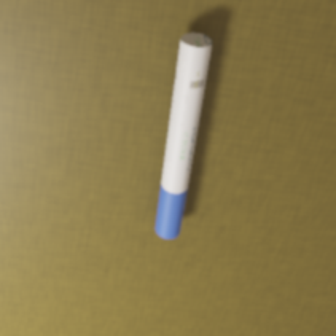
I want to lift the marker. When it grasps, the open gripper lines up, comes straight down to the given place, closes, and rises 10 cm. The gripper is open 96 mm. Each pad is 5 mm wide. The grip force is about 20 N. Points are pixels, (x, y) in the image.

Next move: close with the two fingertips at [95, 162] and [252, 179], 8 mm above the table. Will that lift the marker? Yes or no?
Yes
